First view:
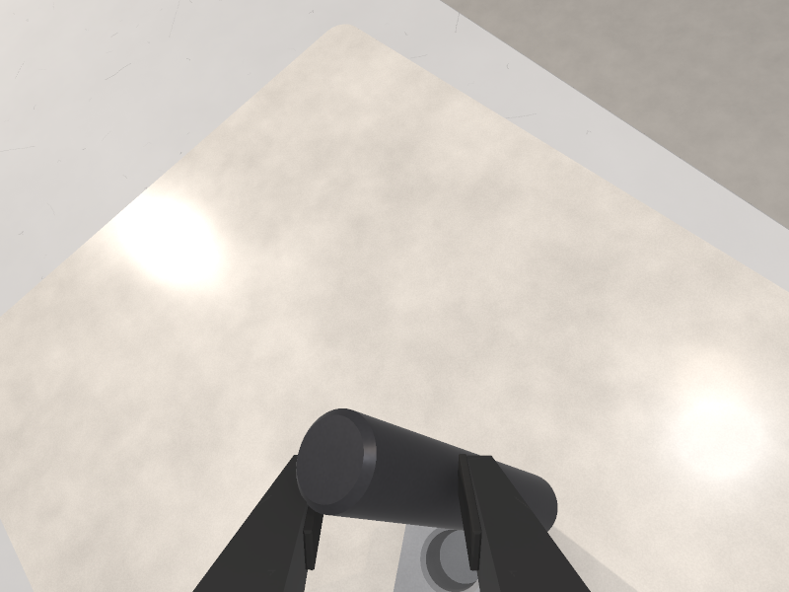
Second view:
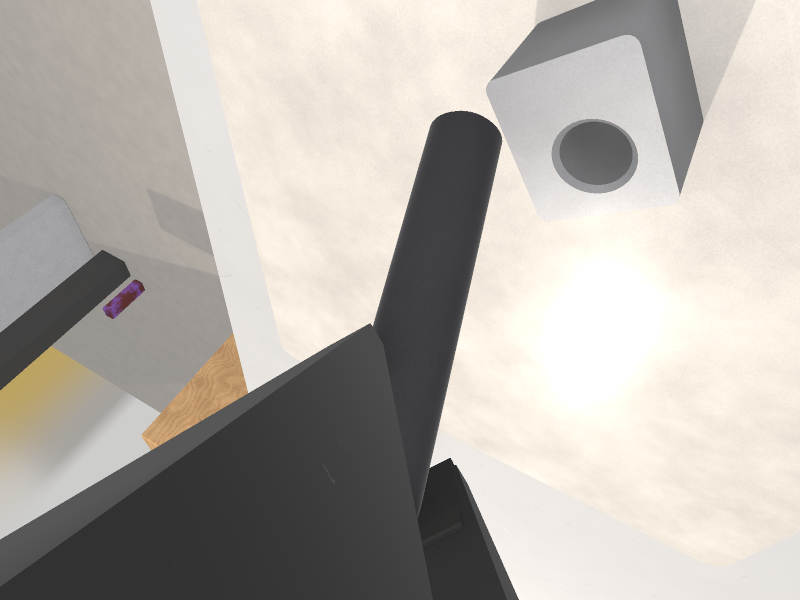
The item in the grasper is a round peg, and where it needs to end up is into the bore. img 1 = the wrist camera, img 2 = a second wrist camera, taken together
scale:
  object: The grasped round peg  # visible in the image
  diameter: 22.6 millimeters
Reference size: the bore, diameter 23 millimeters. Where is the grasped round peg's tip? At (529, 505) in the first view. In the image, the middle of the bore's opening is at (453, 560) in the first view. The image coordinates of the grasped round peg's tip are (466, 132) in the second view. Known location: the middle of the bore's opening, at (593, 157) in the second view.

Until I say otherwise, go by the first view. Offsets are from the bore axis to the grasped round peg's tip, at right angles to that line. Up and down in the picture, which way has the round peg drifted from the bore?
Up
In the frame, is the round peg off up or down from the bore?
up
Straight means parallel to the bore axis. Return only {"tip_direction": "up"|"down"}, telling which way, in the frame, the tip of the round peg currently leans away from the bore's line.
{"tip_direction": "down"}
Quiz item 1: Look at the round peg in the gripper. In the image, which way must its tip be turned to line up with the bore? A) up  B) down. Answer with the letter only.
A
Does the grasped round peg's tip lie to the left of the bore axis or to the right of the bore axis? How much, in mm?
32 mm right
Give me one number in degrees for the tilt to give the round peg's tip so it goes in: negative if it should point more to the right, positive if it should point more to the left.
+21°
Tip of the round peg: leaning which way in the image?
Right
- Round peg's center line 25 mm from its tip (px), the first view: (502, 499)
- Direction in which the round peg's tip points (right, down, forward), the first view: [0.56, 0.37, 0.74]
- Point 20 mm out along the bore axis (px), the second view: (574, 193)
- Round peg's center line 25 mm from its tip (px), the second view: (449, 200)
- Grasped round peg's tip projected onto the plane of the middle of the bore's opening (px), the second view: (490, 102)
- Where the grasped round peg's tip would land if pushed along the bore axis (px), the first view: (529, 507)
